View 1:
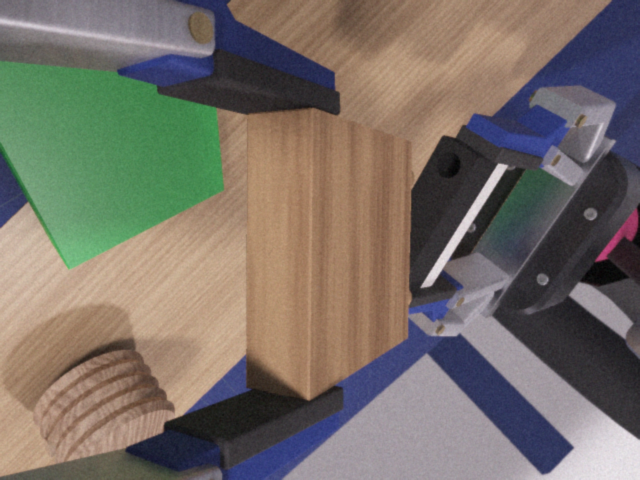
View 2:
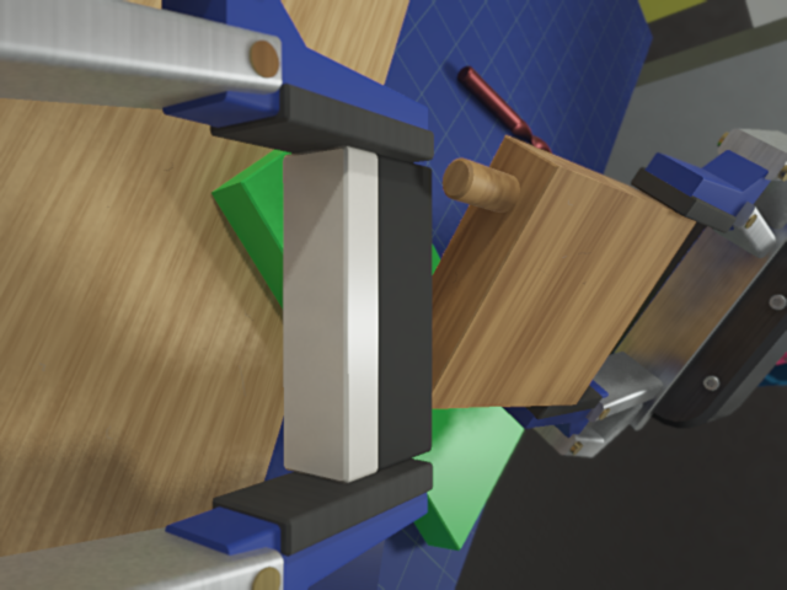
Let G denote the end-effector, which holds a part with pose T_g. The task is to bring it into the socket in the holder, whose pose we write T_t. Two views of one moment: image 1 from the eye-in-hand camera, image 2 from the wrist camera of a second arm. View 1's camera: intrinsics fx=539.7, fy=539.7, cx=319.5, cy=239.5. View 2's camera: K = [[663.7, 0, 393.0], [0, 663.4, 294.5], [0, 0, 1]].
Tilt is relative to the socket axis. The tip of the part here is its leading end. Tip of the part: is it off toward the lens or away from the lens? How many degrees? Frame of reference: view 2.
Away from the lens, 11°
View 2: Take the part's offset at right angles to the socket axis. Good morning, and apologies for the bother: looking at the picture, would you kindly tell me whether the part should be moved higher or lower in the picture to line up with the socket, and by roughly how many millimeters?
Lower, by 7.9 mm
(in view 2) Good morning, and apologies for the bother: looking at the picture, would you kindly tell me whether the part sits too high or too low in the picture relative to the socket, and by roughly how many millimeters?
Too high, by 7.9 mm
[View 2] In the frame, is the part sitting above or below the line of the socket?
Above
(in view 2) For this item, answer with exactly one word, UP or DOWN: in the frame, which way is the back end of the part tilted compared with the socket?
DOWN
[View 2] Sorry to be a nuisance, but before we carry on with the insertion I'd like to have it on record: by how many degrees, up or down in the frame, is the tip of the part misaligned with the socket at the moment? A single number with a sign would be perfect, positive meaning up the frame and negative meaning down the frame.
+6°
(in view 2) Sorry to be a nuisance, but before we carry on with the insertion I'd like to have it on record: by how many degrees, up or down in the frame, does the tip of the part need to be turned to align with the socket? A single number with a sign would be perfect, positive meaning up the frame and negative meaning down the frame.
-6°
